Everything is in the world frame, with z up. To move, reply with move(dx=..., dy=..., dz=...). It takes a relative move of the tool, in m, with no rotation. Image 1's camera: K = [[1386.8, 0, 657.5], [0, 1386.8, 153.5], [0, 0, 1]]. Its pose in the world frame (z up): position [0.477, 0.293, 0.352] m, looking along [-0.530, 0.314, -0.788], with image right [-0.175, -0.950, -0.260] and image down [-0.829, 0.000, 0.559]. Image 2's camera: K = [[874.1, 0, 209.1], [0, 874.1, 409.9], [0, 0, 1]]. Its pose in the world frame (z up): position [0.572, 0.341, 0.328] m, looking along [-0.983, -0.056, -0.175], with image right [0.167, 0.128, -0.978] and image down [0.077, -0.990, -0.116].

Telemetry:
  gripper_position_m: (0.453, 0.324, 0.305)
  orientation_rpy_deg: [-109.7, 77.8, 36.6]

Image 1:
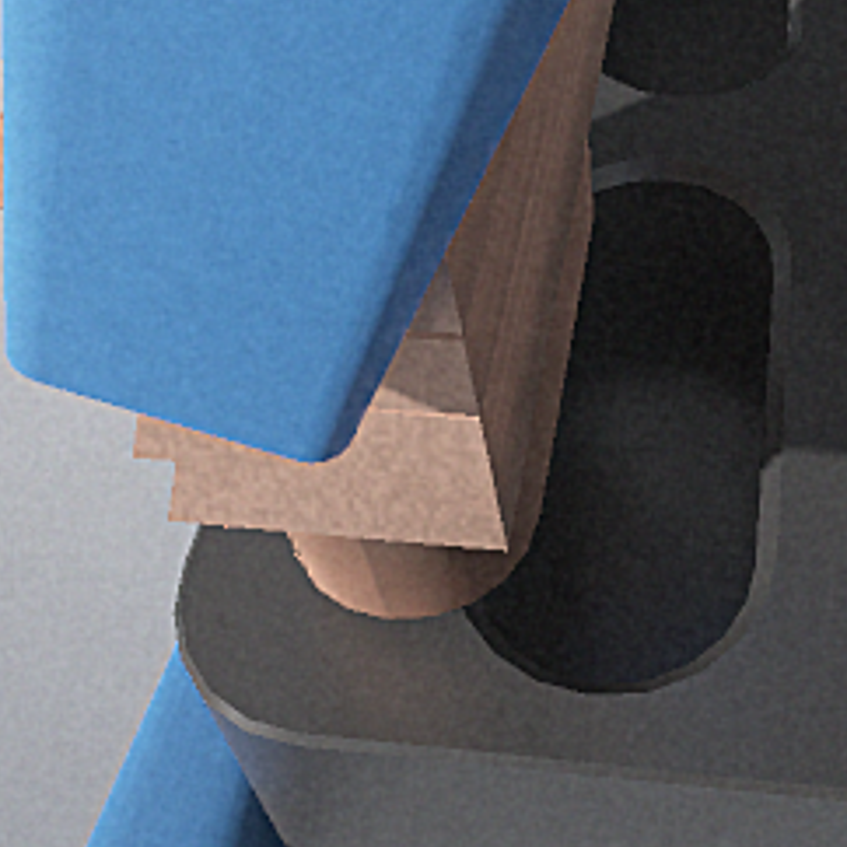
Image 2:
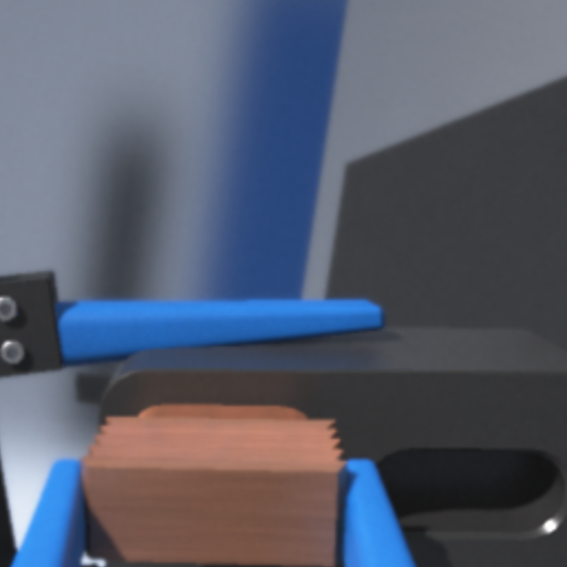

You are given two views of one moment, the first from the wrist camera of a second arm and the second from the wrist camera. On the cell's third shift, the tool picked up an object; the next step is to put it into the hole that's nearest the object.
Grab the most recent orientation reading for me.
[-109.7, 77.8, 36.6]
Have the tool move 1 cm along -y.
move(dx=0.000, dy=-0.010, dz=0.000)
